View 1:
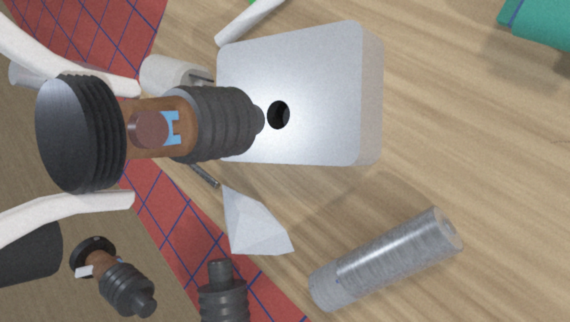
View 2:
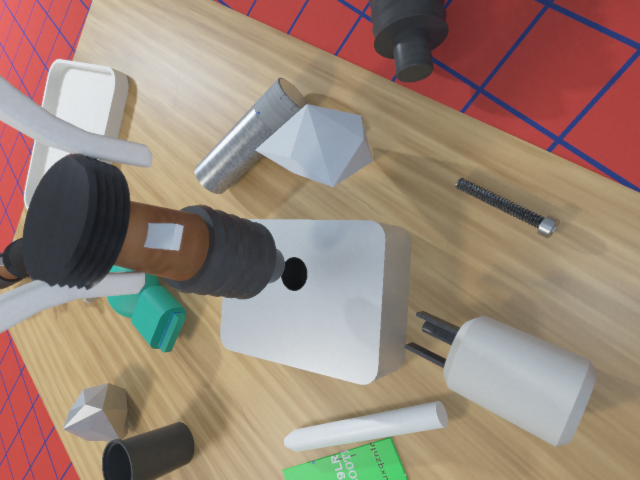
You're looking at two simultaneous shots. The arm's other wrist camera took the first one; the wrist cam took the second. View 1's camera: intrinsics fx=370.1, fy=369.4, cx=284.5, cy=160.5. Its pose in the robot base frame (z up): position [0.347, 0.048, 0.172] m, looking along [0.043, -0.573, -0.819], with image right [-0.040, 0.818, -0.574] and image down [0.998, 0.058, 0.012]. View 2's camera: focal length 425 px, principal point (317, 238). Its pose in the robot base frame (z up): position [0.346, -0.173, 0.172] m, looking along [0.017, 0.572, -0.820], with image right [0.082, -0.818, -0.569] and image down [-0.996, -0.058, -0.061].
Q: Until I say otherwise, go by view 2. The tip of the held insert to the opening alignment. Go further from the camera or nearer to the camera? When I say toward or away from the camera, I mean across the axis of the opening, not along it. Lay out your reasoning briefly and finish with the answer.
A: View 2: leading end at (271, 265), opening at (293, 273)
View 1: leading end at (253, 119), opening at (277, 115)
Let g be the gap along the axis, d the offset away from view 2's camera, and s the offset downward in view 2
s ≈ -3.5 mm
In view 2 it looks 9.0 mm out along the axis: 0.61 g + 0.79 d + 0.01 s = 9.0
In view 1 it looks 10.6 mm out along the axis: 0.6 g - 0.78 d + 0.19 s = 10.6
Solving: g = 16.8 mm, d = -1.5 mm
So: Further
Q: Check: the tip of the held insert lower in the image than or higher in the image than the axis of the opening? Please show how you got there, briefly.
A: Leading end at (271, 265), opening at (293, 273)
Gap along the axis ≈ 16.8 mm
Pushed straight in, it lands at (296, 265)
Its miss has a component of 8.0 px toward the top of the picture
Scale that way ≈ 2.32 px/mm
Offset = 8.0 / 2.32 = 3.4 mm
So: Higher
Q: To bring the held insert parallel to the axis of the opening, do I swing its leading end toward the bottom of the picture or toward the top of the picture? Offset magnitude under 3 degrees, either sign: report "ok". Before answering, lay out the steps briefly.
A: Leading end at (271, 265)
50 mm back along its center line: (166, 242)
If it were straight, that would be at (162, 264)
The difference has a component of 21.7 px toward the top of the picture
At about 3.29 px/mm, that's 21.7 / 3.29 = 6.6 mm
Its rear end leans asin(6.6 / 50) = 8° that way, so its leading end points toward the bottom of the picture
So: Up
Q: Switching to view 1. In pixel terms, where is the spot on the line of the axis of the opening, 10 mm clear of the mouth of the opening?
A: (265, 113)
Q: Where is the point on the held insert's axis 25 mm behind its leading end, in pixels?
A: (213, 123)
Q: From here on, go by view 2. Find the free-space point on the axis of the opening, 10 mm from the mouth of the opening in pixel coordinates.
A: (279, 274)
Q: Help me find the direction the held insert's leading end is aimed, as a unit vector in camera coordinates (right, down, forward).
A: [0.55, 0.19, 0.81]
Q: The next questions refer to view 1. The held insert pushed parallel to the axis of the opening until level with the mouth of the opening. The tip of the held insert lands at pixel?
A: (275, 122)
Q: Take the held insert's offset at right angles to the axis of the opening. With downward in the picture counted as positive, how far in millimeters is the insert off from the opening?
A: +3.7 mm
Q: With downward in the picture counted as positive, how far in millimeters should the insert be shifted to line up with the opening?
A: -3.7 mm
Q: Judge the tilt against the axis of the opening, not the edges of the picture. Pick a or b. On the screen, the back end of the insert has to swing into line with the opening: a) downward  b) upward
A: b
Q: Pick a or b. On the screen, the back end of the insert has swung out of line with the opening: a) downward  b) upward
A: a
